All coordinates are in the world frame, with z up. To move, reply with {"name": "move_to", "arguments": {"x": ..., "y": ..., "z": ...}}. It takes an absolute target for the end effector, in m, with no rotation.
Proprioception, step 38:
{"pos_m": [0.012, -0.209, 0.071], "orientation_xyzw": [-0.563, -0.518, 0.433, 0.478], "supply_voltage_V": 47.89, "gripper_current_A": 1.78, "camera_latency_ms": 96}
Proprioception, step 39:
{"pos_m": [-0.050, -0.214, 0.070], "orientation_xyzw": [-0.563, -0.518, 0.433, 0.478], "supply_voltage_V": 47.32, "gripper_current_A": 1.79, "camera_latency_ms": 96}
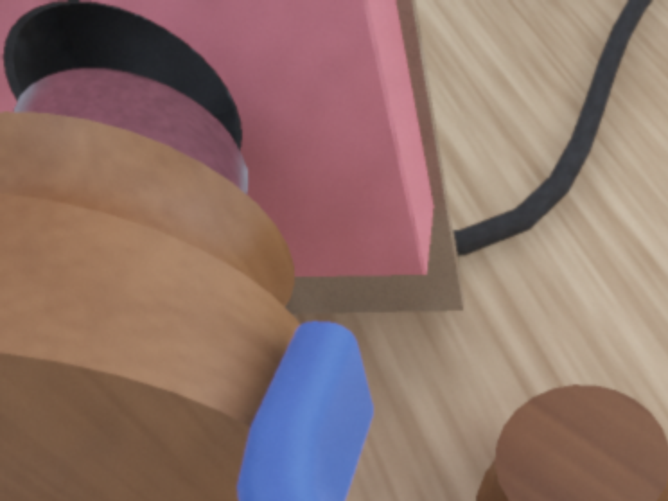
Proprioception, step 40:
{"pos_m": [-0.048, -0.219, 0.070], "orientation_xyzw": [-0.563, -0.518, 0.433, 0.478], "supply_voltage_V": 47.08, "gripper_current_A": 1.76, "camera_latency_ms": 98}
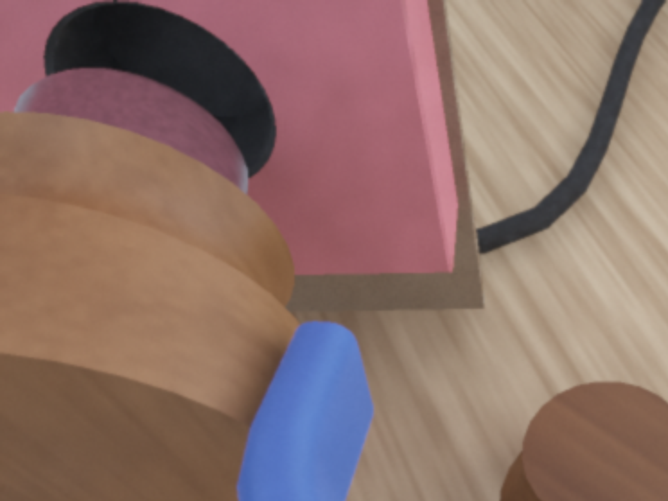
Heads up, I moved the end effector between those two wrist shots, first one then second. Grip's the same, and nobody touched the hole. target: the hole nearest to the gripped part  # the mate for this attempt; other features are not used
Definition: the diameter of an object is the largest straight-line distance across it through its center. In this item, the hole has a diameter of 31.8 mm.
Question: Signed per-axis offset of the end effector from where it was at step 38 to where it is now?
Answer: [-0.060, -0.010, -0.001]
